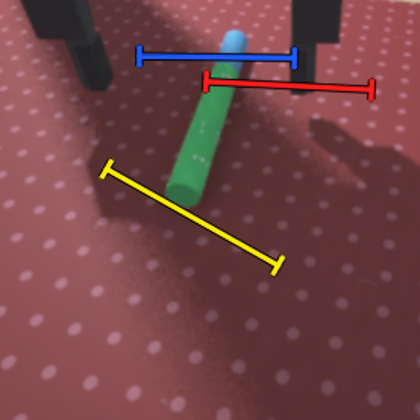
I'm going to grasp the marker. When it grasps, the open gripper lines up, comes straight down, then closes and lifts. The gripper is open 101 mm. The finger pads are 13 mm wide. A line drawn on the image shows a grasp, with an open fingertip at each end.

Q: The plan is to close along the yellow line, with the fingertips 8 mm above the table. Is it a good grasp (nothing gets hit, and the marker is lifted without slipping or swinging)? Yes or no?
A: No
